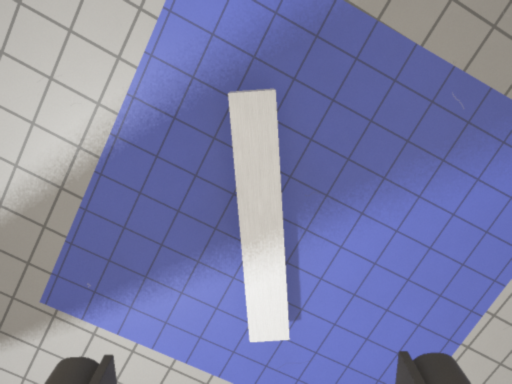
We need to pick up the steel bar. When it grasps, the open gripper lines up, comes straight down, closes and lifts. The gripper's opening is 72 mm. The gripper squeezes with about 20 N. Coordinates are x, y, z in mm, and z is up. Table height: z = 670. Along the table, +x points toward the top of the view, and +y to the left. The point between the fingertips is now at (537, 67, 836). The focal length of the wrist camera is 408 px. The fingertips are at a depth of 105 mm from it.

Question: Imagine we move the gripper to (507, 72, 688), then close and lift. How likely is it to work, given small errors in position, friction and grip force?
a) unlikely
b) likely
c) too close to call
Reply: c

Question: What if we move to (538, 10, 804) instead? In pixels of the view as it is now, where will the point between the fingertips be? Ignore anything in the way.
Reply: (427, 300)

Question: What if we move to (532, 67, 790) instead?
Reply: (255, 294)
